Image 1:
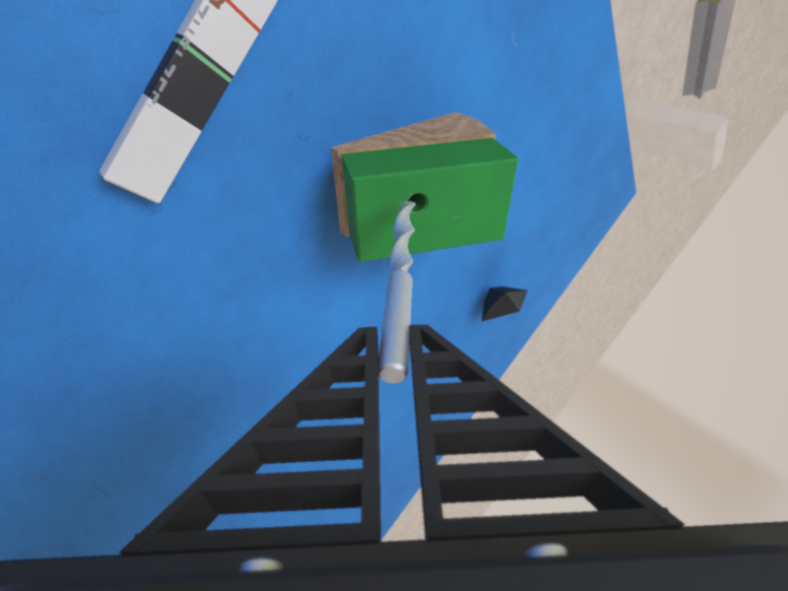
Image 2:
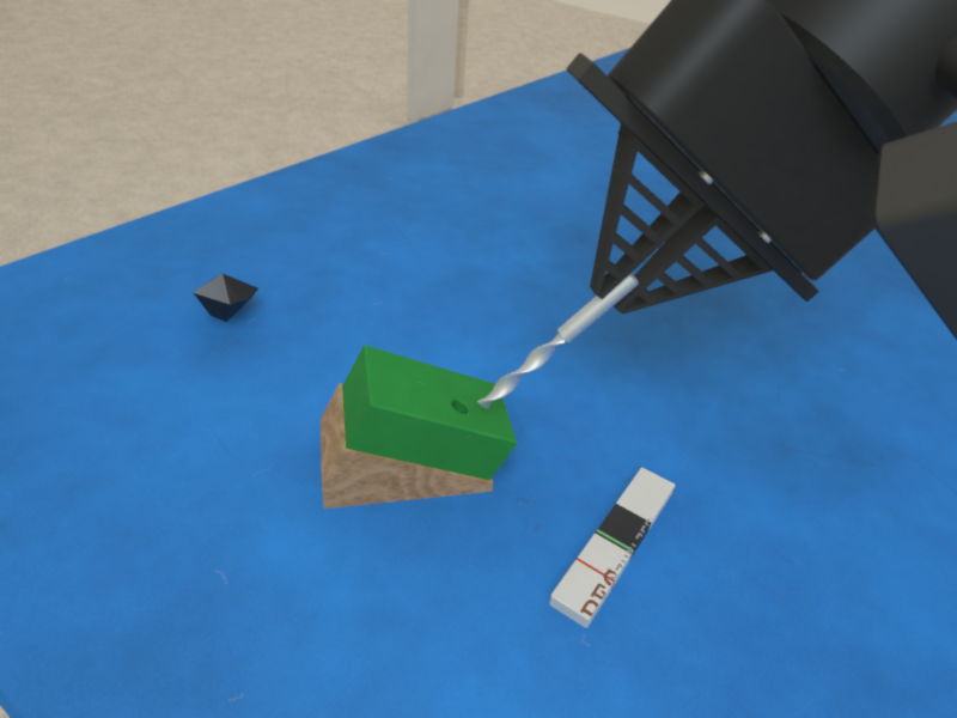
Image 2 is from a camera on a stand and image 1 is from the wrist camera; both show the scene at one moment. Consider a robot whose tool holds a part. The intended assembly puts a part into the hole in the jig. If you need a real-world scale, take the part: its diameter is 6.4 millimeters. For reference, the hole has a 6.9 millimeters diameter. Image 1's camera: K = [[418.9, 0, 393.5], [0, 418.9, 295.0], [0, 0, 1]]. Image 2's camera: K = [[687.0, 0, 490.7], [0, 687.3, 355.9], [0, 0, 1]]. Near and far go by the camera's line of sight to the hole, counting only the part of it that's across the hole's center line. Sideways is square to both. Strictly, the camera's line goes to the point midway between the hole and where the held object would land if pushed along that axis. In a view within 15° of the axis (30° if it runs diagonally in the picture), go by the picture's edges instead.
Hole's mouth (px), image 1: [417, 203]
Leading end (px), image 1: [406, 205]
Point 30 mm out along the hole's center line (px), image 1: [446, 249]
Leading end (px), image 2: [482, 404]
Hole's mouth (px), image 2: [460, 406]
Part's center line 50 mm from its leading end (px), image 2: [585, 317]
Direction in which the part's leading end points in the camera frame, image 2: [-0.72, 0.63, 0.30]
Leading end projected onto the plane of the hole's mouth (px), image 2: [475, 415]
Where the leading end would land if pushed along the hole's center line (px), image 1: [401, 197]
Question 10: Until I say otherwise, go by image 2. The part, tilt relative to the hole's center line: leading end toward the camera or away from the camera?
Toward
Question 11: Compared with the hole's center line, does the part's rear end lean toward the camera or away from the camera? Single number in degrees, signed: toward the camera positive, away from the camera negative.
-10
